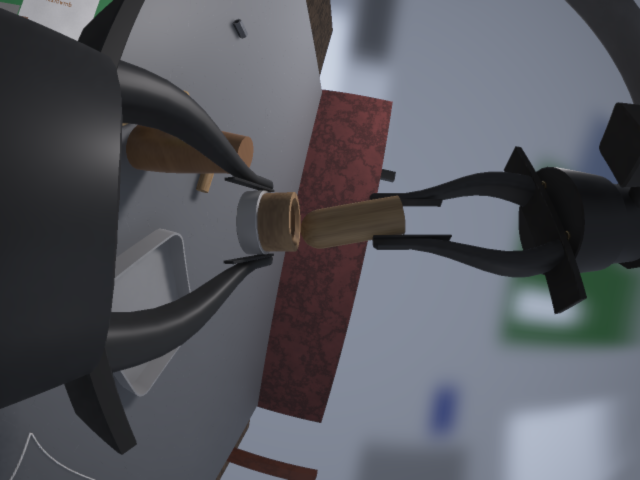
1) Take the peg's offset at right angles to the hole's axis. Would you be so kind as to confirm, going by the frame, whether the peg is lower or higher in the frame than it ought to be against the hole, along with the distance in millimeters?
Lower, 5.1 mm
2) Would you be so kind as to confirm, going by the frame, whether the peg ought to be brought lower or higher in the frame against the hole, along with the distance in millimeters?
Higher, 5.1 mm
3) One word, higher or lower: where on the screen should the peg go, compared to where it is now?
higher
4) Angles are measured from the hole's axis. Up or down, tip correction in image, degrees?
Up 9.5°
